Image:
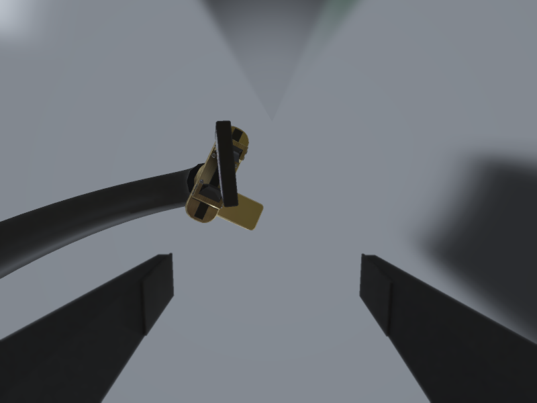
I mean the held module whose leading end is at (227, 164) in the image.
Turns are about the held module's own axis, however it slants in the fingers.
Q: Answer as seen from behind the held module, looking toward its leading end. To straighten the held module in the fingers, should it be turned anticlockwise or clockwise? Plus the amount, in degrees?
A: 30 deg anticlockwise

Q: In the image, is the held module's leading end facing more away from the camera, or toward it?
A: Toward
